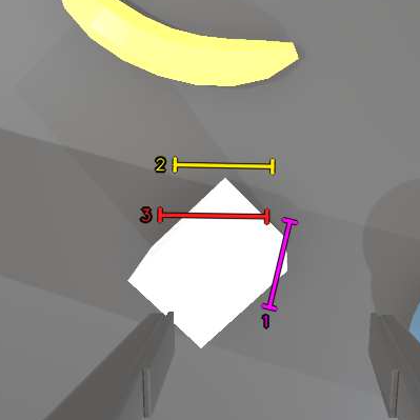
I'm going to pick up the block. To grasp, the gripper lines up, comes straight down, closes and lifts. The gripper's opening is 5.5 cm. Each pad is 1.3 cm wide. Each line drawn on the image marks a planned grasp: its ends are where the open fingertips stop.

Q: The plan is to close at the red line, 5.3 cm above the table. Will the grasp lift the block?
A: No
